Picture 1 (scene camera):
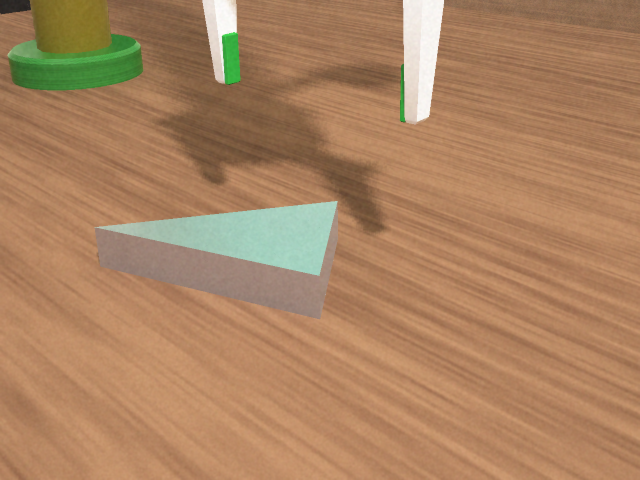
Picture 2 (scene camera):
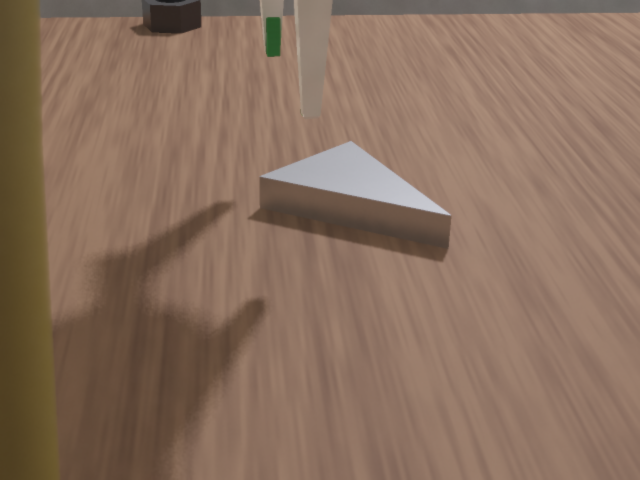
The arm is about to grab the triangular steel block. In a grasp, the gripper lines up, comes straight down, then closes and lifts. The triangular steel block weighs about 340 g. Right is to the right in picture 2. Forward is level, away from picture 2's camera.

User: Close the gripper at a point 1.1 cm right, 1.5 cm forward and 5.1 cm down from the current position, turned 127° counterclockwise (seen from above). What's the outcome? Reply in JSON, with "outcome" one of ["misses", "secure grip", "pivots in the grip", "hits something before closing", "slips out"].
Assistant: {"outcome": "secure grip"}
